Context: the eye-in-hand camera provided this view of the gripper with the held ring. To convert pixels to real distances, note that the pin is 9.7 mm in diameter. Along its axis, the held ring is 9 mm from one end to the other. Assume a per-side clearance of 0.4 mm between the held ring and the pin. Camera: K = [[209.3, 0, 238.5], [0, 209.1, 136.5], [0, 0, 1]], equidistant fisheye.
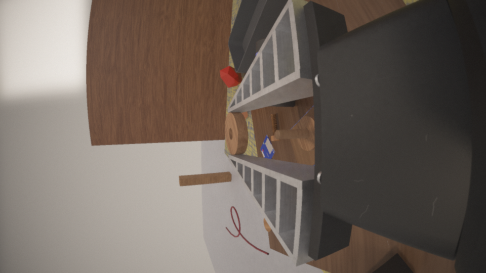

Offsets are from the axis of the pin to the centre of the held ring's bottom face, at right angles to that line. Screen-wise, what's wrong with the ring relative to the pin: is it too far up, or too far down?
It's too far up on the screen.
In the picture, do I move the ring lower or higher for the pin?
Move it lower in the picture.
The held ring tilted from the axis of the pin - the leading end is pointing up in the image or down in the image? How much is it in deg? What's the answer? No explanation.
2° up
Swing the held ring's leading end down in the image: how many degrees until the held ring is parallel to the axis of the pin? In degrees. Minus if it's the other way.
+2
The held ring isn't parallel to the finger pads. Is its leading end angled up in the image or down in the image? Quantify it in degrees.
4° up
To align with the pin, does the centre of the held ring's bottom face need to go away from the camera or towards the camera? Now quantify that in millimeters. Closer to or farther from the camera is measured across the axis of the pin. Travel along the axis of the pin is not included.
5.1 mm away
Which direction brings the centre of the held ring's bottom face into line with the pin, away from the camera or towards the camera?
Away
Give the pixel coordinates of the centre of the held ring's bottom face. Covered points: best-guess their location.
x=240, y=133
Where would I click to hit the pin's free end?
x=275, y=134
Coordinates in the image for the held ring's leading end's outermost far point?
x=233, y=133
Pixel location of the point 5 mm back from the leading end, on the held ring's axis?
x=234, y=133
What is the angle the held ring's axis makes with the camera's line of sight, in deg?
70
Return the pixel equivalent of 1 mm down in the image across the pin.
1.0
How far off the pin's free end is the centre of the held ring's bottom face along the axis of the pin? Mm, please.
39.0 mm
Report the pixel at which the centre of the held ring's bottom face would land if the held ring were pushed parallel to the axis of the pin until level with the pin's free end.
x=278, y=131
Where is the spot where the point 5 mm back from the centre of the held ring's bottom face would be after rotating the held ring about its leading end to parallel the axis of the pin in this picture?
x=234, y=133
